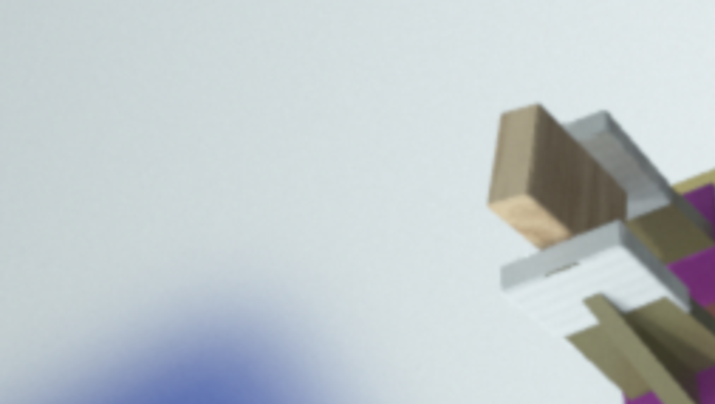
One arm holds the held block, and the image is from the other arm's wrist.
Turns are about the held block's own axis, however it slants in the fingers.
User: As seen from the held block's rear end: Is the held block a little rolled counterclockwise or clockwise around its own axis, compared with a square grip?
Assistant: counterclockwise

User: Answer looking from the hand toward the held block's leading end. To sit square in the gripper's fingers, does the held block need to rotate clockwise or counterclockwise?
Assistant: clockwise
